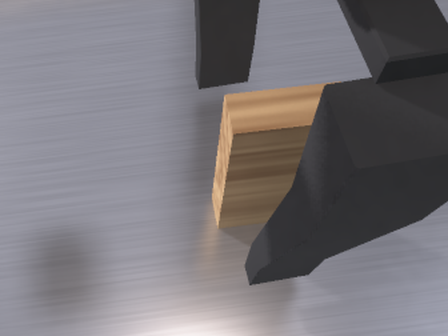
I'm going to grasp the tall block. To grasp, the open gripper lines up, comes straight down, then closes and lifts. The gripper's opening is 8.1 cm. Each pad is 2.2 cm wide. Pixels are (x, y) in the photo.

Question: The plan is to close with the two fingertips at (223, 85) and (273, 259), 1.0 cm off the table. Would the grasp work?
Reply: Yes.
